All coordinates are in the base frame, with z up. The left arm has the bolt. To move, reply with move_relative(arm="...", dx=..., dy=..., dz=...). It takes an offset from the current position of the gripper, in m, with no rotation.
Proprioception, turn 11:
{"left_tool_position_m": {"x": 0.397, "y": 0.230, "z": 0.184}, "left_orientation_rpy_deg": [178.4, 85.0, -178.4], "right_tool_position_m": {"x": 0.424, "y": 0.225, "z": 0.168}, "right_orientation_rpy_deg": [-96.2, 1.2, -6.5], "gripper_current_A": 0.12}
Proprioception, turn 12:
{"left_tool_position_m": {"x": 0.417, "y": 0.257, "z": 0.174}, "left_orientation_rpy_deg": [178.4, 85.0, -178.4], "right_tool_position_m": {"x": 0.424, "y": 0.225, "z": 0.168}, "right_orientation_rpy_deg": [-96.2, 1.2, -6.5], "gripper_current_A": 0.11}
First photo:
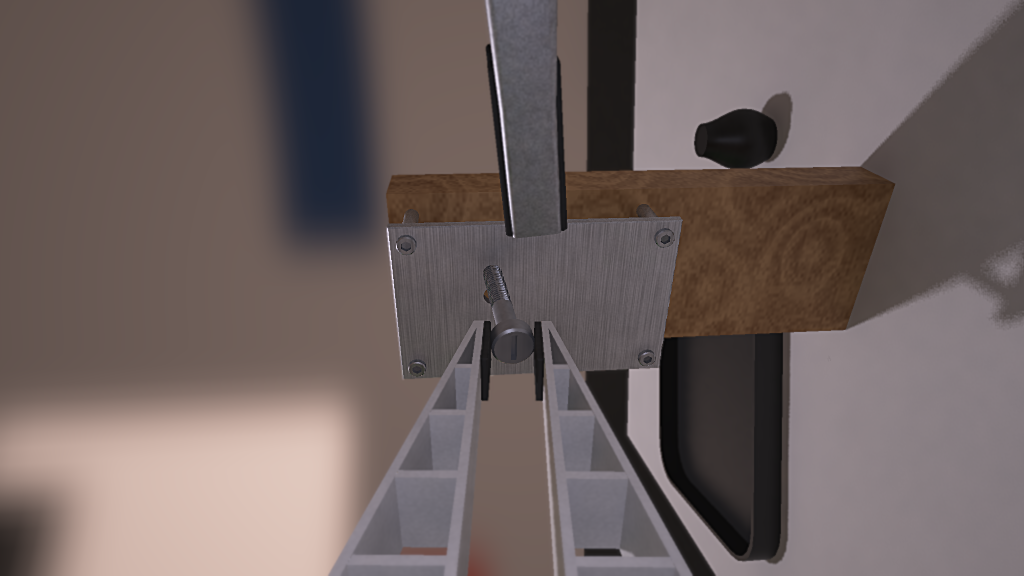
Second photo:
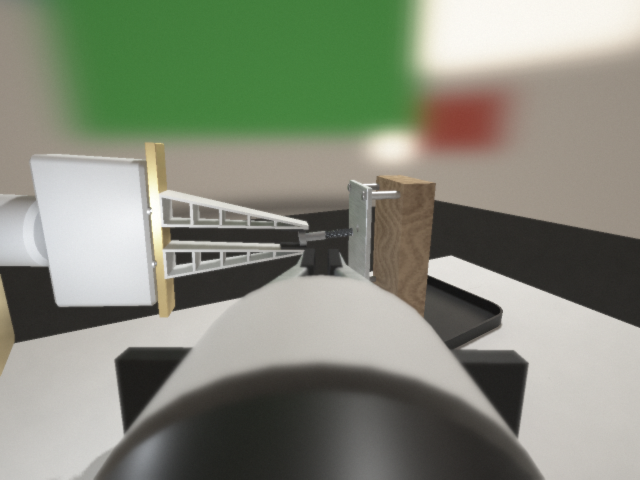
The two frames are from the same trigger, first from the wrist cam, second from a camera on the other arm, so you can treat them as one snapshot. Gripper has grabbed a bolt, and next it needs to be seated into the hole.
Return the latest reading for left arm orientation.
[178.4, 85.0, -178.4]

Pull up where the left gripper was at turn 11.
{"x": 0.397, "y": 0.230, "z": 0.184}
